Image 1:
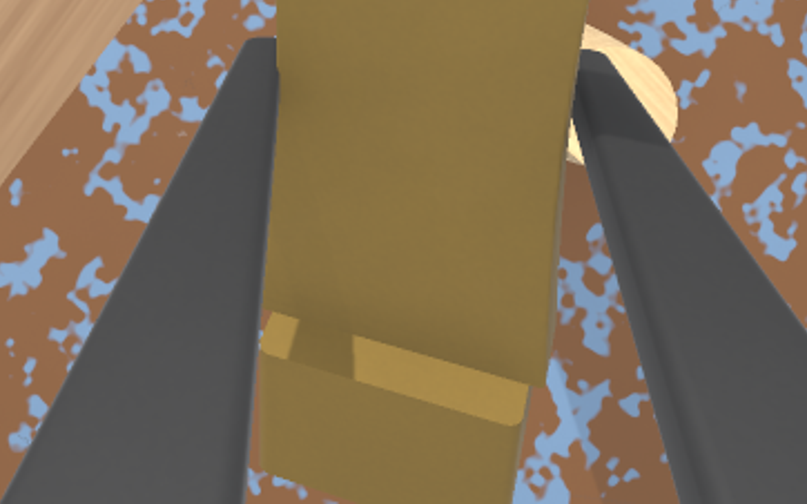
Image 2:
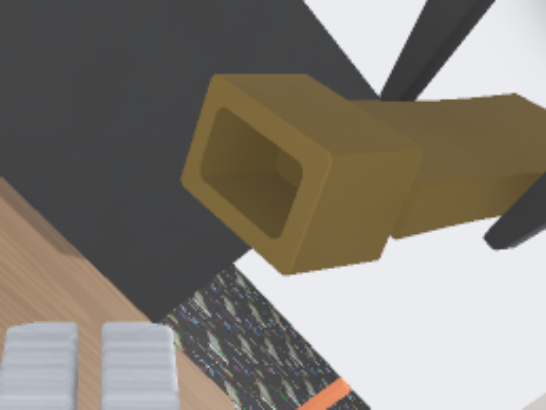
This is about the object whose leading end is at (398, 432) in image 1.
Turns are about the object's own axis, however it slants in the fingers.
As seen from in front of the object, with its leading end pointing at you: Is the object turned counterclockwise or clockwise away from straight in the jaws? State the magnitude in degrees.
16.3° counterclockwise
